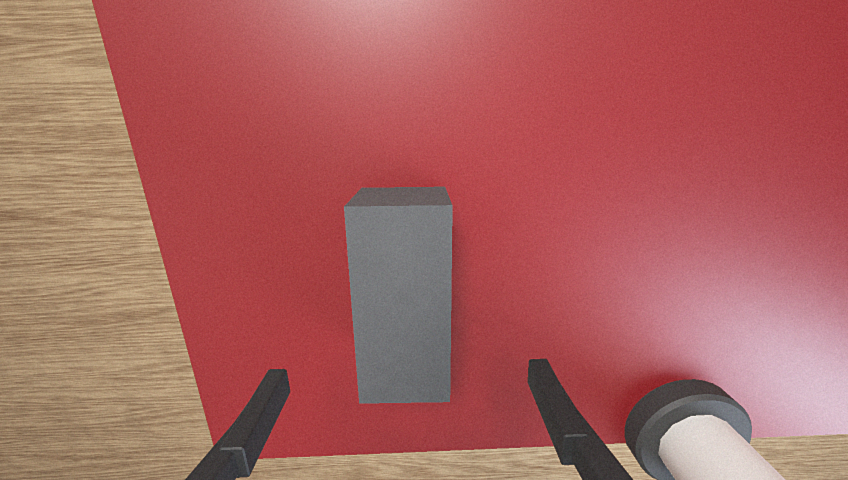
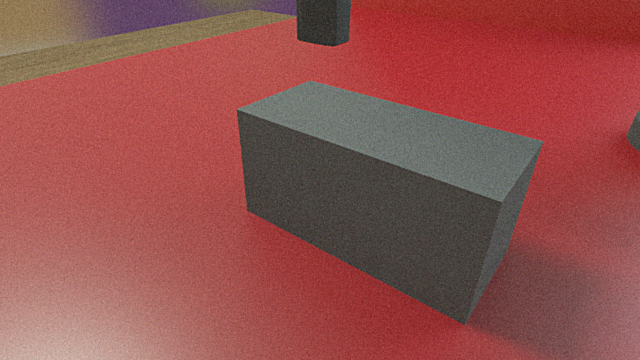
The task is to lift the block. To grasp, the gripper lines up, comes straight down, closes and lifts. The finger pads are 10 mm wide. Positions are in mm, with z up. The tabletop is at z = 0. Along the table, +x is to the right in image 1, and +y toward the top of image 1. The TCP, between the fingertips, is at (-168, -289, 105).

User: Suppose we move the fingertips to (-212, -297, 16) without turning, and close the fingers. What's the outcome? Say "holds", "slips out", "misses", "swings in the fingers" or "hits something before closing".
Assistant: hits something before closing

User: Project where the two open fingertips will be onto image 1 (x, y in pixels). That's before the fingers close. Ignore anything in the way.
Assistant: (270, 304) and (427, 298)

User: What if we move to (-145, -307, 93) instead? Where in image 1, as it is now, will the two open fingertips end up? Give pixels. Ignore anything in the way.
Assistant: (348, 395) and (564, 387)

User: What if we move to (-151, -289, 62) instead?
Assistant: (345, 329) and (536, 322)

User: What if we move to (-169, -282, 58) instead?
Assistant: (314, 316) and (504, 309)

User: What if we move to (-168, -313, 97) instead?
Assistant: (300, 410) and (518, 401)
